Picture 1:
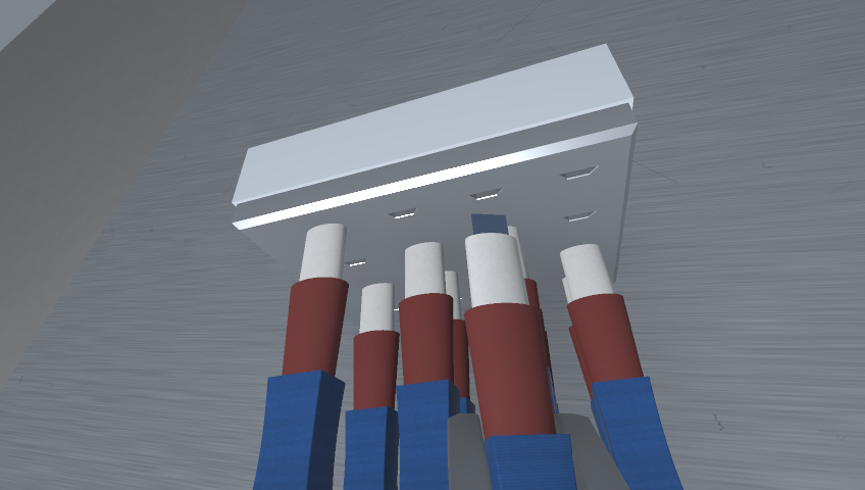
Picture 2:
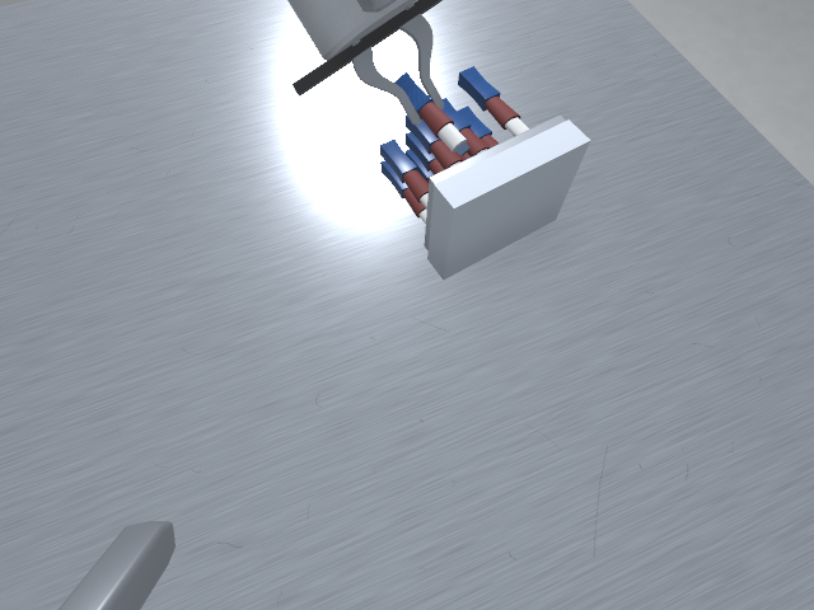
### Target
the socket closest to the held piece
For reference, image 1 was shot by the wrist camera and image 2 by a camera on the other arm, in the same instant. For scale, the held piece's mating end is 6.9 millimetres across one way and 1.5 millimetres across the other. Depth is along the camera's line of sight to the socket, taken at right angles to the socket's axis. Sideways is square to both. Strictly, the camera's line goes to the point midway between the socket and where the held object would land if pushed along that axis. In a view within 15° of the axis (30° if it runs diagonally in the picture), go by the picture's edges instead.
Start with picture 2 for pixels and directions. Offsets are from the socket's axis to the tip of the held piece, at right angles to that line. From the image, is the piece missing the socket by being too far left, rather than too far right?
No
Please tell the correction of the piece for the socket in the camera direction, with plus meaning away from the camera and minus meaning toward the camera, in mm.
+2 mm
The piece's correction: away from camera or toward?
Away from the camera.
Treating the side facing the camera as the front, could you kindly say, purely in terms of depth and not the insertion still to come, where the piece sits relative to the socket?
In front of it
